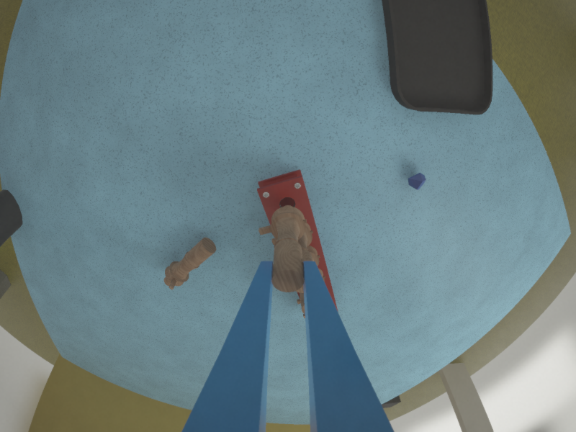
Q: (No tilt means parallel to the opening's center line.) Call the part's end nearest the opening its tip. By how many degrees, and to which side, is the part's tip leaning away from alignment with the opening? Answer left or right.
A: 3 degrees, right
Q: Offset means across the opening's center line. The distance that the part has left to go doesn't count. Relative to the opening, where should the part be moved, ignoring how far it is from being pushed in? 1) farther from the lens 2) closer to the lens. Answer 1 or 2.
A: 2
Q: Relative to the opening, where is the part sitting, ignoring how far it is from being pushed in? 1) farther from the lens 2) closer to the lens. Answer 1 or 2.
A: 1
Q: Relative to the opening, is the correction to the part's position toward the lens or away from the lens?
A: Toward the lens
